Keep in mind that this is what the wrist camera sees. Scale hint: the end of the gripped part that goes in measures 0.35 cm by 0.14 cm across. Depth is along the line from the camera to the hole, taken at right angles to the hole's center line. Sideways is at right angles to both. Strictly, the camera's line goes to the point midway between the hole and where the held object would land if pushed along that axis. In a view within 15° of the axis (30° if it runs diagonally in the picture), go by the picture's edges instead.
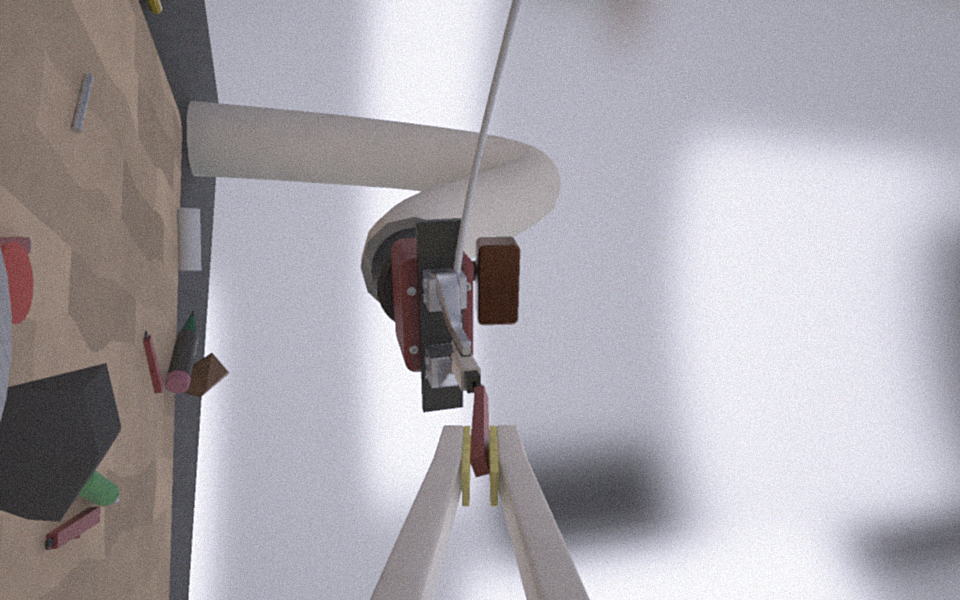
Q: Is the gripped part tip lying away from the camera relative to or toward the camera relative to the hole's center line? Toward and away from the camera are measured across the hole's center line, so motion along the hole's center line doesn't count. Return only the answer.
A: Toward
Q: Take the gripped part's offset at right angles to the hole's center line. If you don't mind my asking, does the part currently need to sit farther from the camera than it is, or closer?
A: farther
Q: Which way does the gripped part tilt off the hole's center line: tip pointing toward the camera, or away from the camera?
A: Away
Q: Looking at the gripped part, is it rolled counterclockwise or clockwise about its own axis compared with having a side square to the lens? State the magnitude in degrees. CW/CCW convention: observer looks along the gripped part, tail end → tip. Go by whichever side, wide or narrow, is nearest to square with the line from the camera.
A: Hard to tell from this view: probably between 12.0° counterclockwise and 45.0° counterclockwise. A closer look or another angle would help.
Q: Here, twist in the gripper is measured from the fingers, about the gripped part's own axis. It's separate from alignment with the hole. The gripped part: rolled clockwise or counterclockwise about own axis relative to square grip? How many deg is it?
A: Can't tell exactly from this view: probably between 0.0° and 33.0° counterclockwise. A closer look or another angle would help.
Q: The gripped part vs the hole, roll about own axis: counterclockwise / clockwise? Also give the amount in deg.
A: Hard to tell from this view: somewhere between 1.0° counterclockwise and 34.0° counterclockwise. A closer look or another angle would help.
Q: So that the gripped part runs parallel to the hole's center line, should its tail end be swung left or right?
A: Right
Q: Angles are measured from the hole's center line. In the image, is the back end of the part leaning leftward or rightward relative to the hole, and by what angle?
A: Leftward, 13.6°
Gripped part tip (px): (481, 387)
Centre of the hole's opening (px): (474, 385)
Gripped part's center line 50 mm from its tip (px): (479, 456)
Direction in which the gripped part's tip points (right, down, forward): [0.01, -0.31, 0.95]
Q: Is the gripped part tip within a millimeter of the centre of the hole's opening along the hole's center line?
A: No
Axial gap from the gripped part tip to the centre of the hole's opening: 11.2 mm
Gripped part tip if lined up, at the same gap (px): (481, 397)
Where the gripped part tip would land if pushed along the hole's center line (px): (474, 374)
